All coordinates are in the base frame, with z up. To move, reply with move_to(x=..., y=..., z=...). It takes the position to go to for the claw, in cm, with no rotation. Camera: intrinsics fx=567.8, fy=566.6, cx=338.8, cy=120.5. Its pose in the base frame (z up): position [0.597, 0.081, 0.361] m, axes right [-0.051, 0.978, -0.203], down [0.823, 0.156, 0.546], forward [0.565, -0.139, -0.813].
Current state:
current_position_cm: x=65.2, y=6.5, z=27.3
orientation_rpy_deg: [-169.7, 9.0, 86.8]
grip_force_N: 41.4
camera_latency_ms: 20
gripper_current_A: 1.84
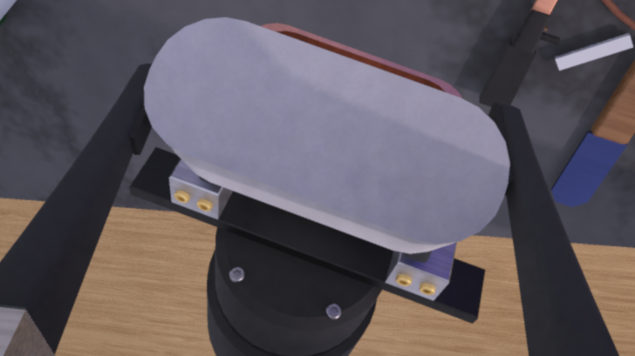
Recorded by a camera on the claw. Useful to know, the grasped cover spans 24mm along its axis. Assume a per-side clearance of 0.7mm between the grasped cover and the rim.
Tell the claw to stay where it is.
move_to(x=65.2, y=6.5, z=27.3)
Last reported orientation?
[-169.7, 9.0, 86.8]
